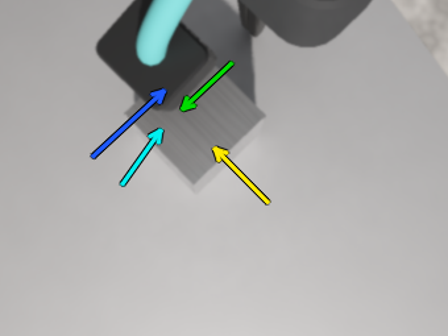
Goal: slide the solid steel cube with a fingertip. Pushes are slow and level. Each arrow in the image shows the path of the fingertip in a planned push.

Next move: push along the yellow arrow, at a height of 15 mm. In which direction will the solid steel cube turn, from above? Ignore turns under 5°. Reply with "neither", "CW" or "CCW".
neither
